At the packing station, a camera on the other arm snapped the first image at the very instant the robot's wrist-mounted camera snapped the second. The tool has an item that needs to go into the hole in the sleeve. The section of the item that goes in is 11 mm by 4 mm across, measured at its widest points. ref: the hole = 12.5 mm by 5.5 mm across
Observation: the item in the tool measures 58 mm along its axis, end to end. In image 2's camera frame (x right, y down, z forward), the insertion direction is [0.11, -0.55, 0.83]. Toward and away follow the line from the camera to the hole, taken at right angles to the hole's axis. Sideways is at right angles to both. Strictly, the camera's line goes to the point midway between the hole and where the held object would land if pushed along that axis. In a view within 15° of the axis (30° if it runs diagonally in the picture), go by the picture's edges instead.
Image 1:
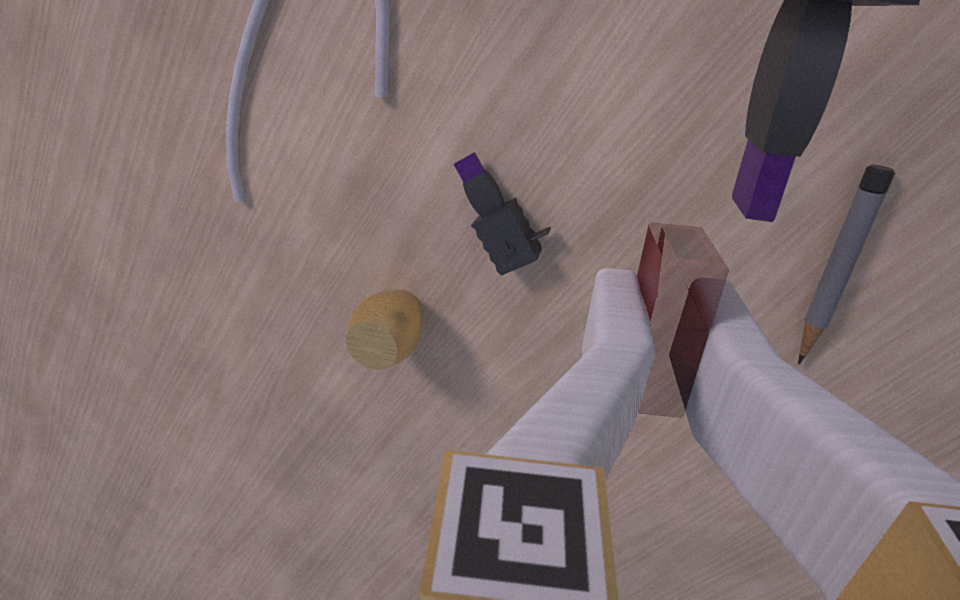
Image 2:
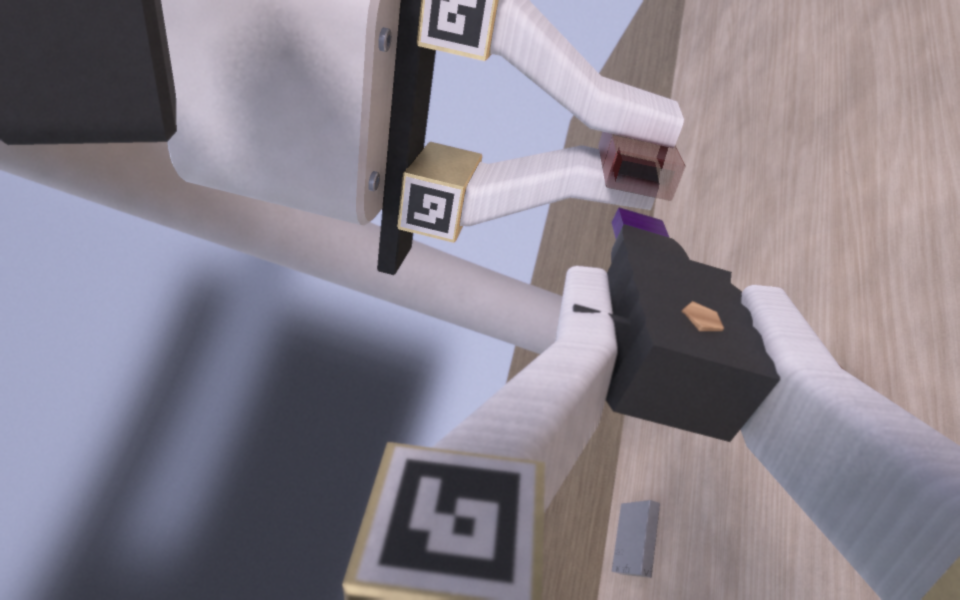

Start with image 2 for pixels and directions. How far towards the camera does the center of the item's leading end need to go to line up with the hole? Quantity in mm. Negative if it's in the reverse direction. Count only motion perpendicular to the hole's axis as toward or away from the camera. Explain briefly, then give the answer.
Image 2: tip at (636, 220), hole at (645, 176)
Image 1: tip at (751, 209), hole at (686, 243)
Let g be the gap along the axis, d the offset away from image 2's camera, and s the offset to the right in image 2
s ≈ -4.5 mm
In image 2 it looks 8.8 mm out along the axis: 0.4 g + 0.92 d + 0.04 s = 8.8
In image 1 it looks 7.0 mm out along the axis: 0.93 g + 0.28 d + 0.23 s = 7.0
Solving: g = 6.6 mm, d = 6.9 mm
Answer: 6.9
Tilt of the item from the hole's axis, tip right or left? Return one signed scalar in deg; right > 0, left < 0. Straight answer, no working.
-2
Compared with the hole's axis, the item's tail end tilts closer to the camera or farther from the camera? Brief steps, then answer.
If it were straight, the item would be seen about 27° from end-on
It's seen about 29° from end-on
Its tail end leans 29 - 27 = 2° farther from the camera, so its tip points closer to the camera
Answer: Farther
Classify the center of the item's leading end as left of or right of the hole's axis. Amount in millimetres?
Left, 4.5 mm
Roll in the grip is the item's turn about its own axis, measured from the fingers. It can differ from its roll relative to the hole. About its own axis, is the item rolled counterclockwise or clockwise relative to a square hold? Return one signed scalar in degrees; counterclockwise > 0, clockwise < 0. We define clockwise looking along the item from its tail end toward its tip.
-13
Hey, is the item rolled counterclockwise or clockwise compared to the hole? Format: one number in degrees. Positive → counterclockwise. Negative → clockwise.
-6
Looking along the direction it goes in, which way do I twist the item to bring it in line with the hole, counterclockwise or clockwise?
Twist it 6° counterclockwise.
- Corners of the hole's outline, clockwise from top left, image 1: (661, 226), (694, 229), (714, 261), (677, 258)
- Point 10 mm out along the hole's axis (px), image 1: (702, 182)
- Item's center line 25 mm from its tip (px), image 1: (806, 31)
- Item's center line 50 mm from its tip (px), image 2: (682, 361)
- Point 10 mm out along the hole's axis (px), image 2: (650, 193)
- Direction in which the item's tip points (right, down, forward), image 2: [0.07, -0.57, 0.82]
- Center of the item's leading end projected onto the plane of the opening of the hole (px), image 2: (633, 208)
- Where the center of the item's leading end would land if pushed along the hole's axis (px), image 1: (739, 248)
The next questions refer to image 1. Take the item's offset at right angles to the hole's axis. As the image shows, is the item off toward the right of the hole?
Yes
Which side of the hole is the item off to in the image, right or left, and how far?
Right, 7.8 mm
